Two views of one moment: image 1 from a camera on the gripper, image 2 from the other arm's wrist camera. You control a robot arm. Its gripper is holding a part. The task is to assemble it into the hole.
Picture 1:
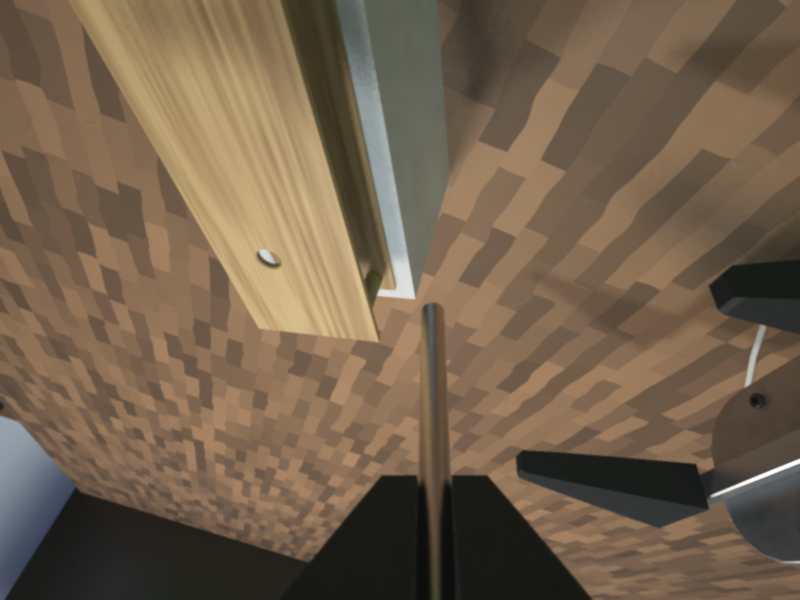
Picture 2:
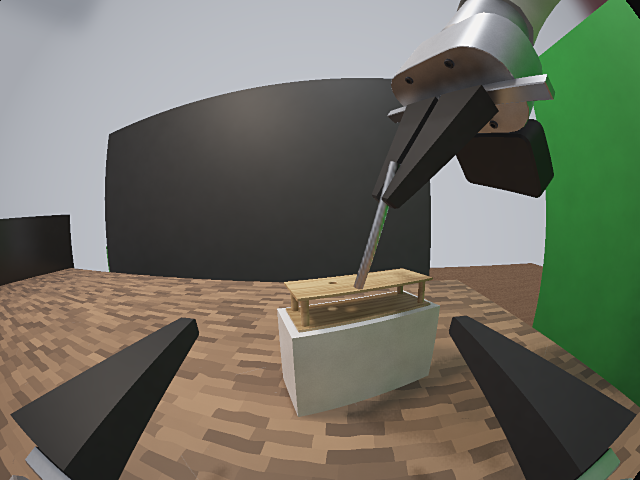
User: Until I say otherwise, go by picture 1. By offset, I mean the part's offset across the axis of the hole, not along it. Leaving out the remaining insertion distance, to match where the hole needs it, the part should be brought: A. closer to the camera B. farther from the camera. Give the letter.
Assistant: B

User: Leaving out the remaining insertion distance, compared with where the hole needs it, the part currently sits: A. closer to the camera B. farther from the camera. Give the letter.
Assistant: A

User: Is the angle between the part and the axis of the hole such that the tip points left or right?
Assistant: left

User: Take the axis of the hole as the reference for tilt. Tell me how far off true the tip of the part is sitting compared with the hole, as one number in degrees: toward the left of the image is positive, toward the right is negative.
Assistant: 5°

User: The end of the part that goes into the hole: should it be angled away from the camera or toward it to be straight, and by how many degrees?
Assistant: Toward the camera, 17°
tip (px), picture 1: (432, 311)
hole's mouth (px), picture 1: (268, 259)
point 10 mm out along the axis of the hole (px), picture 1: (251, 290)
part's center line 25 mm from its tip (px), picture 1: (433, 398)
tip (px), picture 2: (358, 287)
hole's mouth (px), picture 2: (332, 282)
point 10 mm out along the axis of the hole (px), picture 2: (332, 268)
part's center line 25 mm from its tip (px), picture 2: (373, 240)
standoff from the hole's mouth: 8.5 mm
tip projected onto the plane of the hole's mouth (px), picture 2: (357, 303)
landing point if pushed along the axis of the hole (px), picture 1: (439, 283)

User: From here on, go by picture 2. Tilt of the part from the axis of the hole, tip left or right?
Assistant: left

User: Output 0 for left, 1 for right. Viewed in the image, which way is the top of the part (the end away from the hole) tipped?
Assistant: 1
